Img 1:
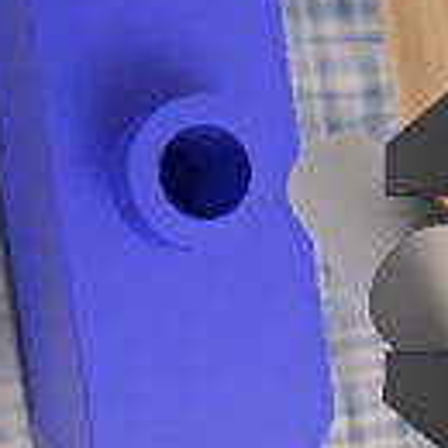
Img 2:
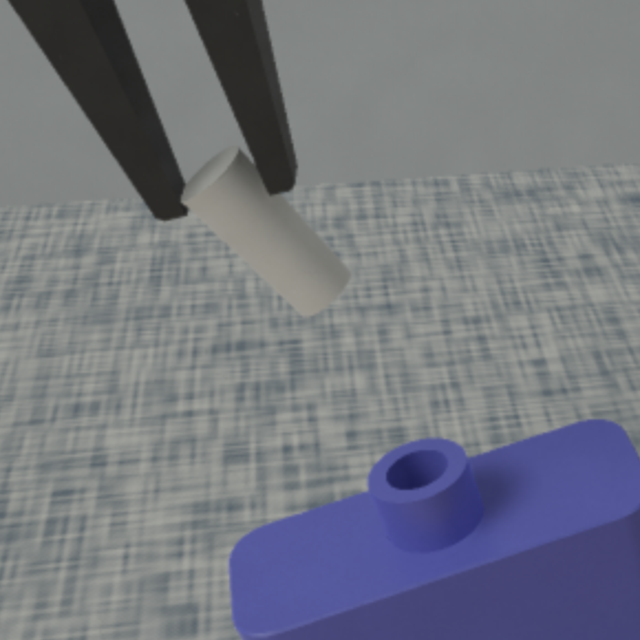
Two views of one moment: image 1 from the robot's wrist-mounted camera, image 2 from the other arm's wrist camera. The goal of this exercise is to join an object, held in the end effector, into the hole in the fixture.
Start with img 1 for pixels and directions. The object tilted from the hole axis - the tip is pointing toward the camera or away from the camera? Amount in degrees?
Away, 5°
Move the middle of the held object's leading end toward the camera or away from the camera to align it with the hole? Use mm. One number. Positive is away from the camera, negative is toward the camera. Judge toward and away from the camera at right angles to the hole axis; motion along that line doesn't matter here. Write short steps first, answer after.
Img 1: tip at (340, 184), hole at (205, 172)
Img 2: tip at (325, 292), hole at (416, 469)
Let g be the gap along the axis, d the offset away from img 1's camera, and s the offset downward in img 1
s ≈ 3.9 mm
In img 1 it looks 12.4 mm out along the axis: 0.27 g + 0.96 d - 0.04 s = 12.4
In img 2 it looks 31.7 mm out along the axis: 0.83 g - 0.56 d - 0.01 s = 31.7
Solving: g = 39.6 mm, d = 2.0 mm
Answer: -2.0
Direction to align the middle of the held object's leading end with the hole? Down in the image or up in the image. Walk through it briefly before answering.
Tip at (340, 184), hole at (205, 172)
Gap along the axis ≈ 39.8 mm
Pushed straight in, it lands at (227, 201)
Its miss has a component of 32.5 px down in the image
Scale that way ≈ 8.34 px/mm
Offset = 32.5 / 8.34 = 3.9 mm
Answer: Up
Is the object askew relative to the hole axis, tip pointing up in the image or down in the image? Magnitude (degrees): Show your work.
Tip at (340, 184)
20 mm back along its center line: (412, 265)
If it were straight, that would be at (421, 171)
The difference has a component of 90.3 px down in the image
At about 11.73 px/mm, that's 90.3 / 11.73 = 7.7 mm
Its back end leans asin(7.7 / 20) = 23° that way, so its tip points up in the image
Answer: Up, 23°
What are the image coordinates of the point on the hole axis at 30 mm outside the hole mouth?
(282, 155)
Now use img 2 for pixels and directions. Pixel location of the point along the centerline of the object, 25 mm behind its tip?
(212, 176)
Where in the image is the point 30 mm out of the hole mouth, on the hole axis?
(365, 330)
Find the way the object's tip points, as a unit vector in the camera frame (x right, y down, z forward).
[0.56, 0.61, 0.56]
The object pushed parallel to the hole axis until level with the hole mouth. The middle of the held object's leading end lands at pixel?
(398, 483)
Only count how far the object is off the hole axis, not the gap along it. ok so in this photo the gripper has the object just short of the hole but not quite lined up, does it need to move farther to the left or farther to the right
farther to the right
